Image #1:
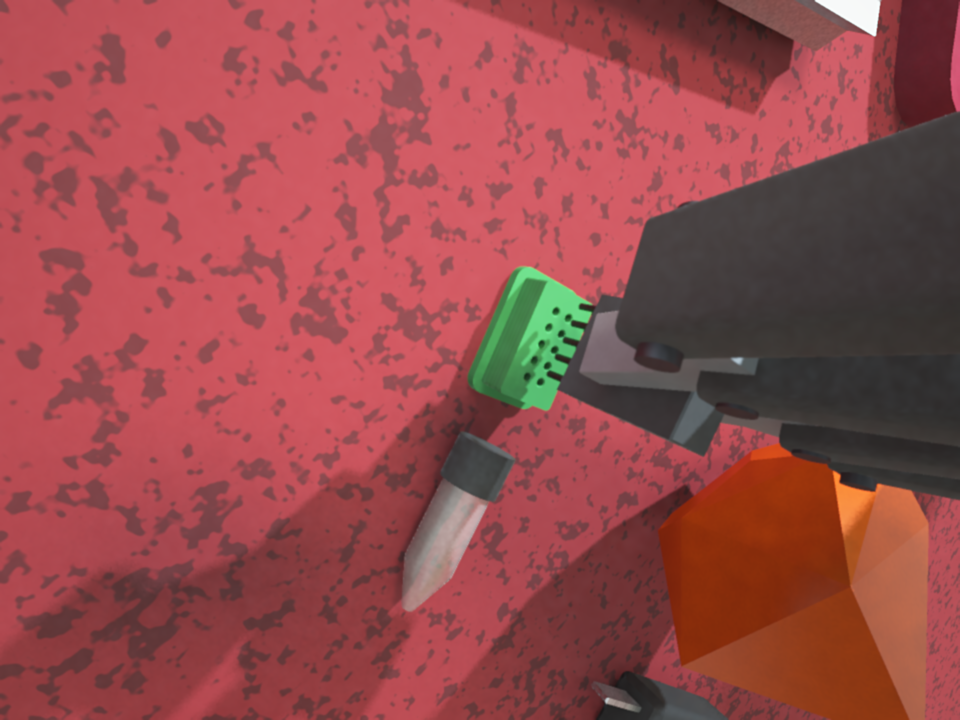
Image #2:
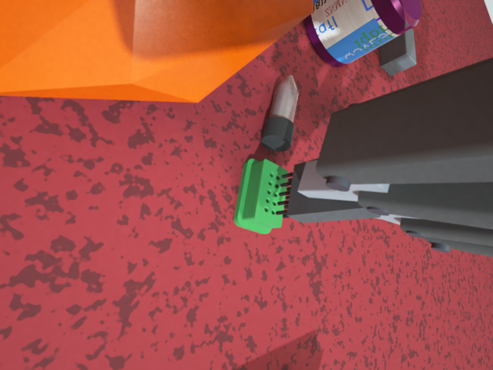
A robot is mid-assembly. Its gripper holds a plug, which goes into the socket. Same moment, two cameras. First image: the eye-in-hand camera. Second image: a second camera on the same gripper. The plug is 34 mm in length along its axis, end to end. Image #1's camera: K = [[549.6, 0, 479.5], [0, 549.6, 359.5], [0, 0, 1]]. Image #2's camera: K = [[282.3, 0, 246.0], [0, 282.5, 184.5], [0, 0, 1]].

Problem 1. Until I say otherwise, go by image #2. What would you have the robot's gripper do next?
Tilt the plug's back end 2° towards the camera, pivoting on its tip. Twist it 2° counterclockwise, as seen from its back end. Move the plug 1.9 mm up in the image and 1.0 mm away from the camera. Then slide it straight in.

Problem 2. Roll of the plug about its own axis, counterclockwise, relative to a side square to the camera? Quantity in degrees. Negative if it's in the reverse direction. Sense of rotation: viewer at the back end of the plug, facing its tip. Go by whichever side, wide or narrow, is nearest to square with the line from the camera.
-27

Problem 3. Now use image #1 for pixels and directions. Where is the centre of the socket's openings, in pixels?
(548, 347)

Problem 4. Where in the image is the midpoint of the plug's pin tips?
(571, 343)

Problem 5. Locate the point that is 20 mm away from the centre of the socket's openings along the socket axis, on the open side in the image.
(618, 371)

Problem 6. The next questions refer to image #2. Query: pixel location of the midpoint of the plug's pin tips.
(283, 196)

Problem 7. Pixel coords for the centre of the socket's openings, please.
(272, 193)

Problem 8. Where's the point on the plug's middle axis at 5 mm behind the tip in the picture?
(293, 194)

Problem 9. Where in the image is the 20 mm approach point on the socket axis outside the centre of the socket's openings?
(314, 184)

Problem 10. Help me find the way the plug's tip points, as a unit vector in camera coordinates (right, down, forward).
[-0.64, 0.16, 0.75]

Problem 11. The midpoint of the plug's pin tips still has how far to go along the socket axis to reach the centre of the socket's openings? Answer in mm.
6.1 mm

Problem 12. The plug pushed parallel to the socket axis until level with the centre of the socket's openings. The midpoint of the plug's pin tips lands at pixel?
(271, 198)

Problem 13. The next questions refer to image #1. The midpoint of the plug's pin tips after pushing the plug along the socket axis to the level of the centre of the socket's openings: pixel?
(552, 337)
